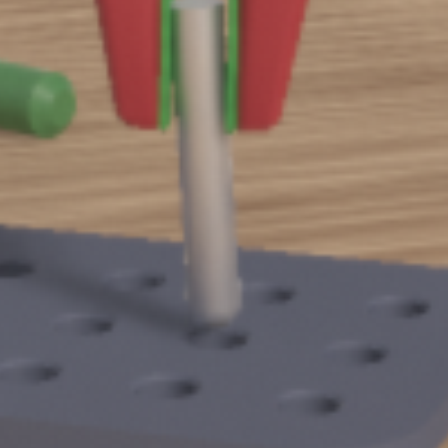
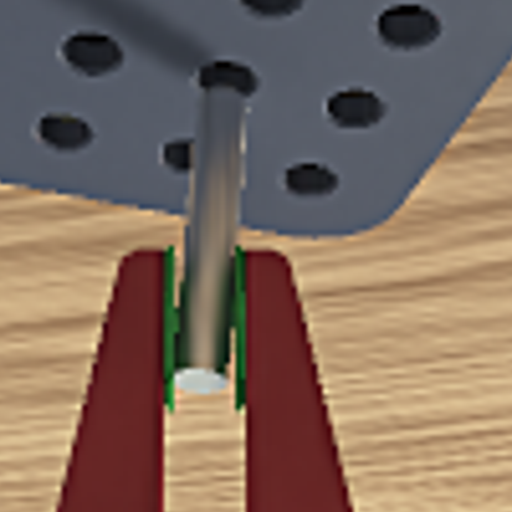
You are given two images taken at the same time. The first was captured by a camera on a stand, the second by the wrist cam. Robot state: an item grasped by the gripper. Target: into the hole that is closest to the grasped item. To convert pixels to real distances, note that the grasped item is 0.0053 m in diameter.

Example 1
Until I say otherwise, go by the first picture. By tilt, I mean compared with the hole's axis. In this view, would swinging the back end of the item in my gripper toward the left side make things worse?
Yes
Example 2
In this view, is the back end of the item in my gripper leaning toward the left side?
Yes
